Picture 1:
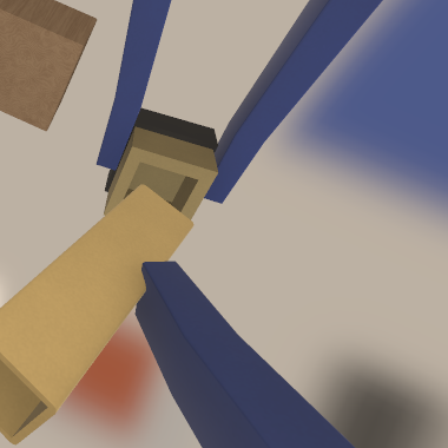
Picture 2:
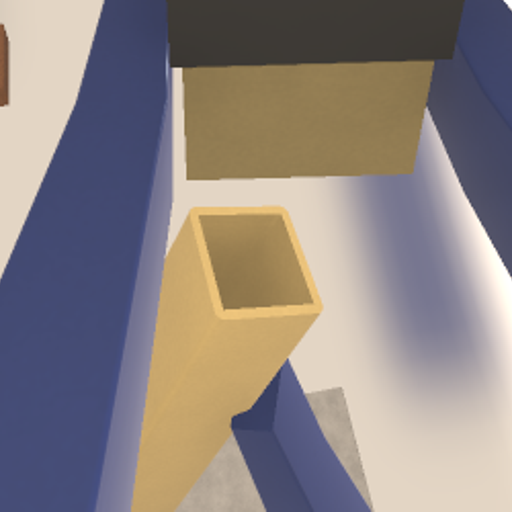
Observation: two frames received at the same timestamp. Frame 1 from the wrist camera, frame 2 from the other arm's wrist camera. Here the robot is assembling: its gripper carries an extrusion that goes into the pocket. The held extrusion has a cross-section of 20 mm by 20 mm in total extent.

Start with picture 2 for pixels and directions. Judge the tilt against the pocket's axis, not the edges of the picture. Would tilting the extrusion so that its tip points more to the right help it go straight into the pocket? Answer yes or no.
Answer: no
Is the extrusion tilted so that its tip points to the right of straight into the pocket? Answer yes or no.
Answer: yes
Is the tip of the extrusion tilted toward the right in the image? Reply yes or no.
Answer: yes
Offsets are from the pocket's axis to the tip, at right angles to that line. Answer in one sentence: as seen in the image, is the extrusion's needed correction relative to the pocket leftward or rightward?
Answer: Its needed correction is rightward.
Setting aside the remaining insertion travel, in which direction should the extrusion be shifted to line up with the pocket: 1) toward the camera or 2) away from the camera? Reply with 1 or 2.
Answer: 2
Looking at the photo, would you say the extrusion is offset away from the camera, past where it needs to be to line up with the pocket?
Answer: No
